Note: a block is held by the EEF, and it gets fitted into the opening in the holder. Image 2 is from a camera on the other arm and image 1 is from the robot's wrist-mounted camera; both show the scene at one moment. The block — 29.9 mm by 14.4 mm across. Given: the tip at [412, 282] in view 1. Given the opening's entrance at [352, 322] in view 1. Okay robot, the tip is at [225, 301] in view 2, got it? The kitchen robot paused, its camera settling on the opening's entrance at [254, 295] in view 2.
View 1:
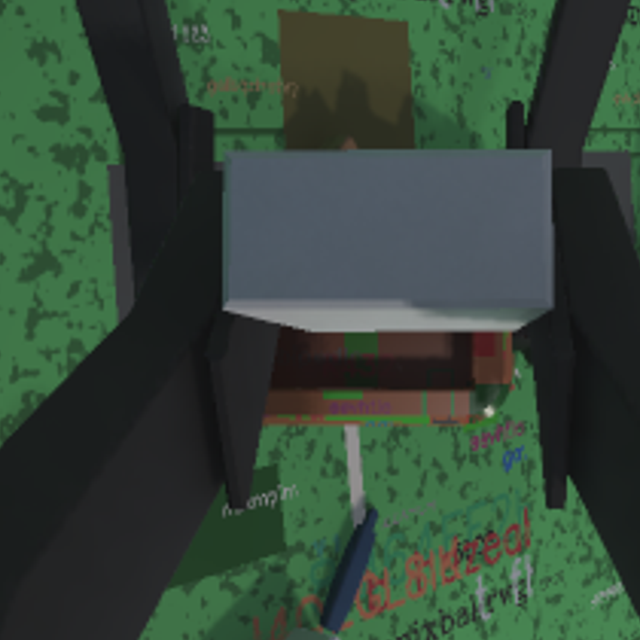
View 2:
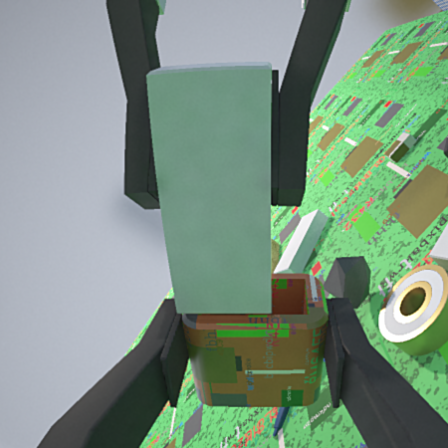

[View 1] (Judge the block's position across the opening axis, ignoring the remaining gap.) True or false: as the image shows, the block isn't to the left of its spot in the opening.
True
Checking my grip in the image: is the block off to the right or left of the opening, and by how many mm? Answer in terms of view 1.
Right, 9.0 mm
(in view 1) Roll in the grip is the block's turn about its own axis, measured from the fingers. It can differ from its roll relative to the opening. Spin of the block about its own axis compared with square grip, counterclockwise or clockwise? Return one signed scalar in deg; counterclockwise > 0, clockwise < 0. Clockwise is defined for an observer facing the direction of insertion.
0.0
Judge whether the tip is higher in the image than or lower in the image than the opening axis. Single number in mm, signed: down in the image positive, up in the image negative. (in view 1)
-5.9
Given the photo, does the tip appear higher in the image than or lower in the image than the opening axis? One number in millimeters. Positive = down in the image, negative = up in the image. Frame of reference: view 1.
-5.9
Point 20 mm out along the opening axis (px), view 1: [340, 316]
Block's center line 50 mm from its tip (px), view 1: [397, 251]
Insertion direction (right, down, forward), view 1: [-0.05, 0.14, 0.99]
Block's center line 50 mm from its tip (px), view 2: [215, 151]
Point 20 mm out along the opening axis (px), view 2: [252, 244]
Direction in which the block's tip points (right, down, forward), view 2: [-0.02, 0.80, 0.60]
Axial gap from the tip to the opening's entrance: 2.1 mm
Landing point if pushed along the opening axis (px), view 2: [226, 306]
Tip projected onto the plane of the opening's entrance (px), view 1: [413, 283]
